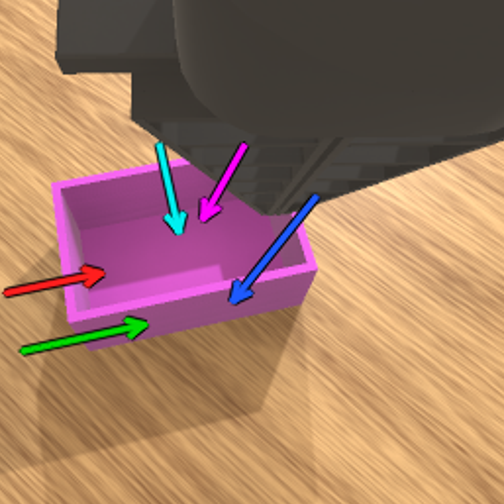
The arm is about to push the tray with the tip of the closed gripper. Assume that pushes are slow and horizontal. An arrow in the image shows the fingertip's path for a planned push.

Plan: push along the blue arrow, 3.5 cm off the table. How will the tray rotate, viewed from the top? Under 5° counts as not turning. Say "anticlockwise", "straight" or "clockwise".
clockwise

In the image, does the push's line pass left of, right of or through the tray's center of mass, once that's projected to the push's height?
Right of it

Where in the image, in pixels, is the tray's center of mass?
(182, 250)

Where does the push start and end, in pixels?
From (315, 197) to (233, 300)
